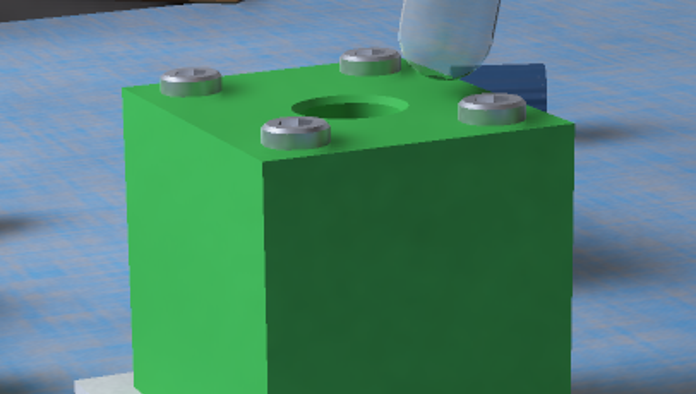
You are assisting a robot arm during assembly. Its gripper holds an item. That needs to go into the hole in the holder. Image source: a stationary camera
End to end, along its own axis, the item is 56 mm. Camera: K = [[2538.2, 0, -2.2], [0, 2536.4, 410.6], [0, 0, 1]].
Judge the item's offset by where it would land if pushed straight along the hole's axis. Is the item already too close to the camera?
No
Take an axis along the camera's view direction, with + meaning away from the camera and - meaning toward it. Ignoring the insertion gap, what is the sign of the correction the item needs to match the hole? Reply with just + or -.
-
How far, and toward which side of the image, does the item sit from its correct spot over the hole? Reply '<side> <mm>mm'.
right 8mm
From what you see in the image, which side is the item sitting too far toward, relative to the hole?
The right
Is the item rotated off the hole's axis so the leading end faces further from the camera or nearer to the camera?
further
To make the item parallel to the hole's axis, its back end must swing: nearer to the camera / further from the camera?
further
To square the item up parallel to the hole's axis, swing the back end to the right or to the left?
left
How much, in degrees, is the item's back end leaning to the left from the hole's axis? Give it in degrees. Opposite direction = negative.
-11
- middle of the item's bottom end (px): (437, 78)
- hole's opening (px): (349, 106)
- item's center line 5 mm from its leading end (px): (447, 28)
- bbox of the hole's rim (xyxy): [298, 96, 401, 117]
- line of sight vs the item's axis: 76°
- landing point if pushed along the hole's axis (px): (437, 93)
